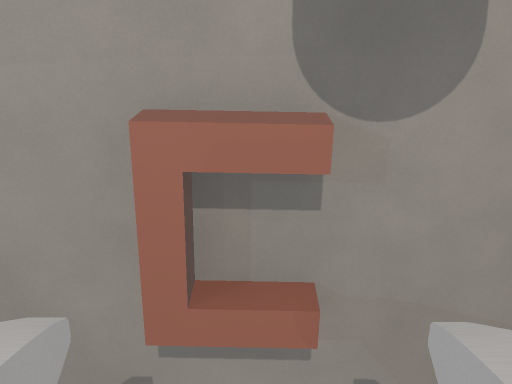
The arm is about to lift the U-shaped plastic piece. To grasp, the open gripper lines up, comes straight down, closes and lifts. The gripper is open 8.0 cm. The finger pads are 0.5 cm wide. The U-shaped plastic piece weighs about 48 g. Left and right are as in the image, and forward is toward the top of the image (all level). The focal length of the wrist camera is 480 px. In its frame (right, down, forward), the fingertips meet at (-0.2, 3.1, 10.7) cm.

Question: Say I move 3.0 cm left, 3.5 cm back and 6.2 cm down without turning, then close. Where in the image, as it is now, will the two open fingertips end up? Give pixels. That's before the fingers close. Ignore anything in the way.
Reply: (64, 303) and (281, 306)

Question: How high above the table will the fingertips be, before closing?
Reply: 1.1 cm

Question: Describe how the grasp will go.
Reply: A finger hits the U-shaped plastic piece on the way in.
